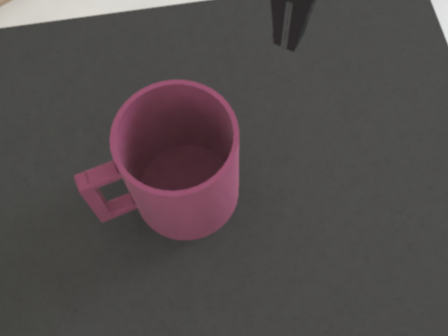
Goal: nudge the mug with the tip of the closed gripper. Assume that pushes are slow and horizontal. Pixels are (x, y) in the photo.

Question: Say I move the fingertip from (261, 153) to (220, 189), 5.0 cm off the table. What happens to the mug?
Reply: It slides, and turns clockwise by about 25° (seen from above).
